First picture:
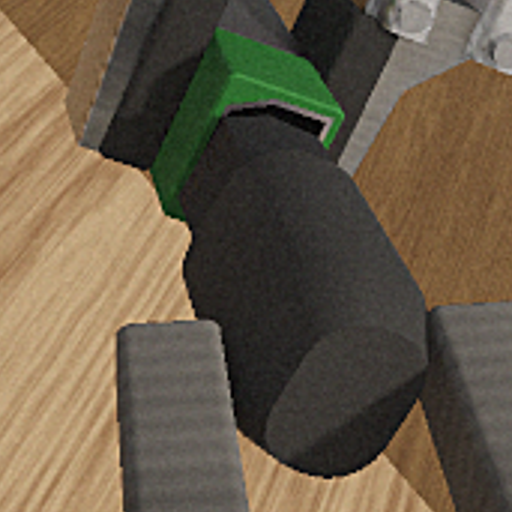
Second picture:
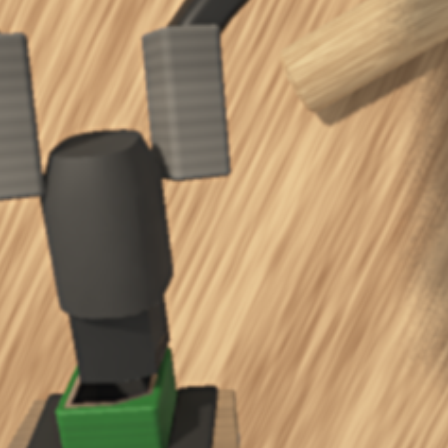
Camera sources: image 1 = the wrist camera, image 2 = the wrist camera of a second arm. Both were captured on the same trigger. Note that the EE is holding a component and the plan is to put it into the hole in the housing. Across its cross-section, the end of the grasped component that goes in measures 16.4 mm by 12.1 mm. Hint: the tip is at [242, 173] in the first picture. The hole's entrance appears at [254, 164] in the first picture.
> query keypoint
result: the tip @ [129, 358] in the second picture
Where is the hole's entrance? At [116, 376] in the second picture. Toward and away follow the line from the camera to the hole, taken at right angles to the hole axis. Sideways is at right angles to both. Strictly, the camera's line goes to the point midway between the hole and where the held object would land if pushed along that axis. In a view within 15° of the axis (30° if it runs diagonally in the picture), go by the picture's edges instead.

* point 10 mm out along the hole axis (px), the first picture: [276, 212]
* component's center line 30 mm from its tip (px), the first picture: [321, 347]
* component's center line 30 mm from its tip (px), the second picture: [103, 187]
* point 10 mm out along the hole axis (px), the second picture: [108, 323]
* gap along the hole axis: 3.4 mm
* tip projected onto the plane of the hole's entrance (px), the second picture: [131, 375]
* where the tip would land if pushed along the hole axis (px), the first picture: [235, 158]
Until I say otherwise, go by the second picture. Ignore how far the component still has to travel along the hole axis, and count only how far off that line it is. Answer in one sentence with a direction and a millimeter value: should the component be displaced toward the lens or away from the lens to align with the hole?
It should be displaced 0.6 mm away from the lens.
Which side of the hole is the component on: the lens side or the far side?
the lens side
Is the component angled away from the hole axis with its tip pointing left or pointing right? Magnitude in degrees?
0°
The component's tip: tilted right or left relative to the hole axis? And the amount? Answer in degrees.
0°
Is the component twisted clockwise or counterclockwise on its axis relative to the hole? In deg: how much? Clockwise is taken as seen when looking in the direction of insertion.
clockwise, 4°
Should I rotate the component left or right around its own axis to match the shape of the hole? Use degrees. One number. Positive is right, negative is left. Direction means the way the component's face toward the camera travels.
4
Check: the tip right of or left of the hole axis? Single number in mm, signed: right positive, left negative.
2.5
